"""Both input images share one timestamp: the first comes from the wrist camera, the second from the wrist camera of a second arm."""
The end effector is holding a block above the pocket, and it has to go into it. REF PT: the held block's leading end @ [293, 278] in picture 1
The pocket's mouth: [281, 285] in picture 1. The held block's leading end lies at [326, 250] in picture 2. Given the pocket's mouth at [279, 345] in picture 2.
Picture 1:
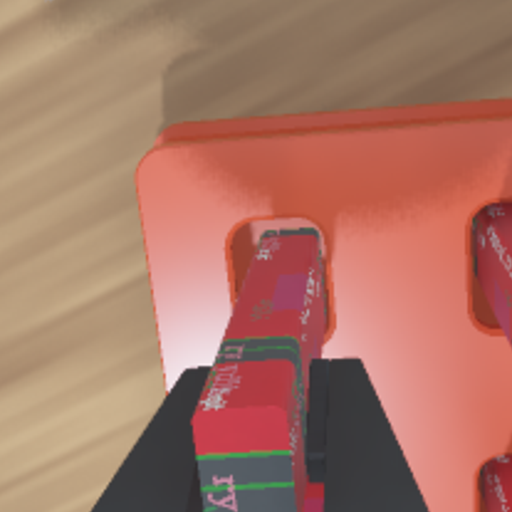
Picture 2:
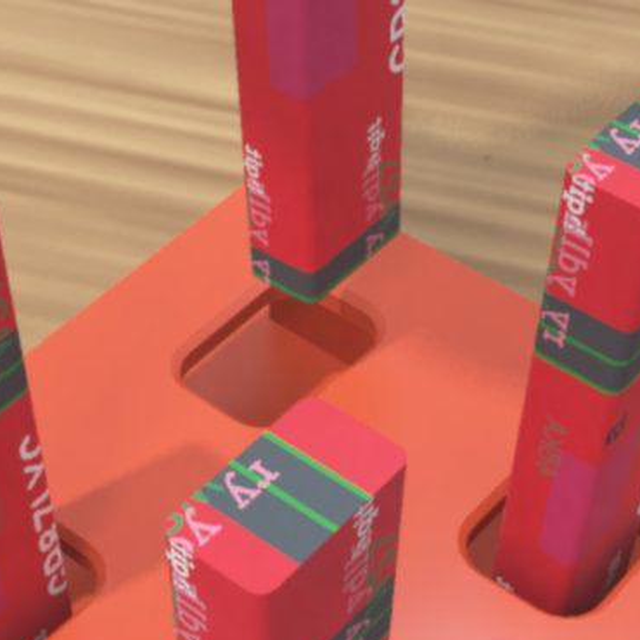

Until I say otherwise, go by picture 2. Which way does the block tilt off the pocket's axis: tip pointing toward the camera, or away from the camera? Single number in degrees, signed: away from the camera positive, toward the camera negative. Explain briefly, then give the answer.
If it were straight, the block would be seen about 49° from end-on
It's seen about 51° from end-on
Its tail end leans 51 - 49 = 2° away from the camera, so its tip points toward the camera
So: -2

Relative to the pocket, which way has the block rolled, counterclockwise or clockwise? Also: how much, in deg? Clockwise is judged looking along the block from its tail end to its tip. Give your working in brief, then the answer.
Across its tip, its midline runs from [293, 234] to [359, 267]
Matched to the pocket, that would run from [293, 234] to [359, 267]
So it's rolled about 0°
So: 0°

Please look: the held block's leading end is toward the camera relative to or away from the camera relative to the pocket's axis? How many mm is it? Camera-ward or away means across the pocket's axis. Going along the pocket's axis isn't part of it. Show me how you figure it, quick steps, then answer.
Picture 2: tip at [326, 250], pocket at [279, 345]
Picture 1: tip at [293, 278], pocket at [281, 285]
Let g be the gap along the axis, d the offset away from picture 2's camera, and s the offset to the right in picture 2
s ≈ 5.1 mm
In picture 2 it looks 10.0 mm out along the axis: 0.71 g + 0.7 d - 0.01 s = 10.0
In picture 1 it looks -1.3 mm out along the axis: 0.29 g - 0.63 d - 0.72 s = -1.3
Solving: g = 12.3 mm, d = 1.9 mm
So: Away, 1.9 mm

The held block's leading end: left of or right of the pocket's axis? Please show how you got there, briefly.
Tip at [326, 250], pocket at [279, 345]
Gap along the axis ≈ 12.2 mm
Pushed straight in, it lands at [324, 333]
Its miss has a component of 44.6 px right
Scale that way ≈ 8.79 px/mm
Offset = 44.6 / 8.79 = 5.1 mm
So: Right

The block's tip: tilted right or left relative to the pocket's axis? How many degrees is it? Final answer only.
Right, 2°

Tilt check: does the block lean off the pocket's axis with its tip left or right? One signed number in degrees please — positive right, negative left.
2
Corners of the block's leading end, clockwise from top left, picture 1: [259, 230], [319, 226], [327, 324], [269, 328]
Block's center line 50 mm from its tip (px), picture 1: [264, 406]
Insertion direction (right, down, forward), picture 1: [-0.05, -0.37, 0.93]
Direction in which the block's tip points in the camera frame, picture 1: [0.00, -0.38, 0.93]
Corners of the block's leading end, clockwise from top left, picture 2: [246, 272], [339, 197], [404, 228], [312, 307]
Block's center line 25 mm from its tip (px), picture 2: [320, 41]
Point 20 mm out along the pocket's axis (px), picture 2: [278, 205]
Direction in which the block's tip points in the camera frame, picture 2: [0.06, 0.60, 0.79]
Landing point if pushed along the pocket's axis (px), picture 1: [294, 257]
